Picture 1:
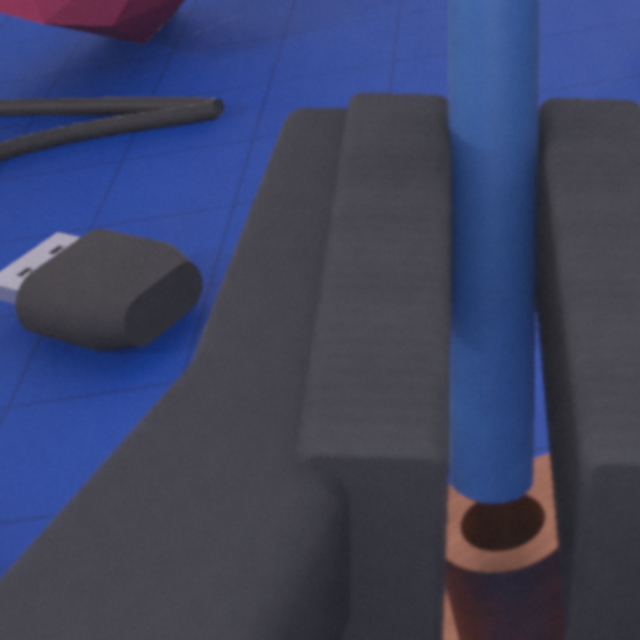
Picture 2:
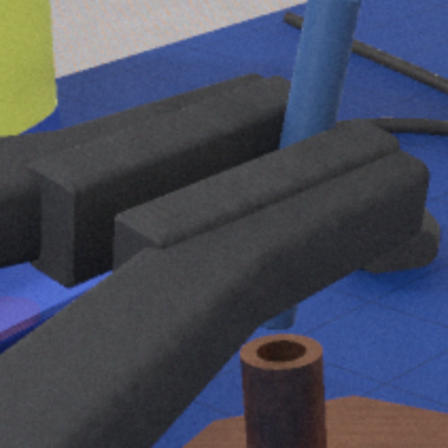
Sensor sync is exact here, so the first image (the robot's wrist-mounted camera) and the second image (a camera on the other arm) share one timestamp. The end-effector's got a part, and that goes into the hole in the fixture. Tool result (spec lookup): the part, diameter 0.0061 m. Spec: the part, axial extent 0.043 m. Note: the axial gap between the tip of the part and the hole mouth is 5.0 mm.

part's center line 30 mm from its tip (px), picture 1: (493, 87)
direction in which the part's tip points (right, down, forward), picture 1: [0.01, 0.96, 0.28]
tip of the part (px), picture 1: (491, 483)
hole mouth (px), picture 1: (502, 521)
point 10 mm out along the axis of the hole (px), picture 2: (276, 279)
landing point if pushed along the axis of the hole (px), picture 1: (503, 535)
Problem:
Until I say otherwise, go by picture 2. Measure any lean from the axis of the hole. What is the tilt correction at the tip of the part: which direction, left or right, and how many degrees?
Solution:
Right, 14°
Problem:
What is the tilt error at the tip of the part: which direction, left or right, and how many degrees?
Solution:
Left, 14°
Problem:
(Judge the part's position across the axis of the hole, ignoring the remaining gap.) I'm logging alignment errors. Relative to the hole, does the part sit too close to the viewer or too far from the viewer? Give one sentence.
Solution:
It sits too close to the viewer.
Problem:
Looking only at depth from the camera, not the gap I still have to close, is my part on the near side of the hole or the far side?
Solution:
It's on the near side.
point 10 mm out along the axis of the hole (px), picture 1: (479, 414)
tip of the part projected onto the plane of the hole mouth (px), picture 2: (272, 355)
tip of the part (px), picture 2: (270, 320)
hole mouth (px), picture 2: (281, 351)
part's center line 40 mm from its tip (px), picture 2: (332, 11)
